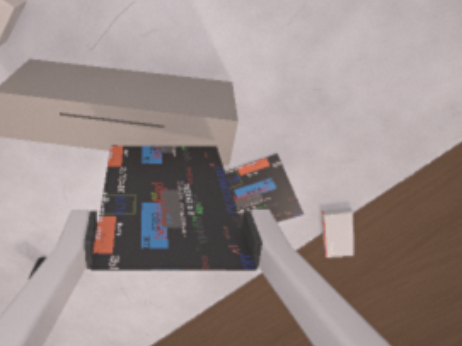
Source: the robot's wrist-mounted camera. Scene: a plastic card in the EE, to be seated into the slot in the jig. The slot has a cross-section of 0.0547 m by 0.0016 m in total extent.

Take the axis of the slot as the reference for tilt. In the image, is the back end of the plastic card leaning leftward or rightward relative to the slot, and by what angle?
Rightward, 6°
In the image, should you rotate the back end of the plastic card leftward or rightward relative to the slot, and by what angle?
Leftward, 6°
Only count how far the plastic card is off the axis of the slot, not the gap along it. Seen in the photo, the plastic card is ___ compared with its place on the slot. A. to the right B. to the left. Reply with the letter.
A
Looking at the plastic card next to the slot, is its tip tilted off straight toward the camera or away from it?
Its tip is tilted off away from the camera.
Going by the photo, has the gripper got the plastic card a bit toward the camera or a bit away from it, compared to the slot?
A bit away from the camera, 2.8 mm.
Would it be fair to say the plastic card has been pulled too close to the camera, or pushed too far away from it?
pushed
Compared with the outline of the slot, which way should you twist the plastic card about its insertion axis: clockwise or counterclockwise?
Twist it clockwise.
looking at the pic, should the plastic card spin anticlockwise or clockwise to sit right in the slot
clockwise
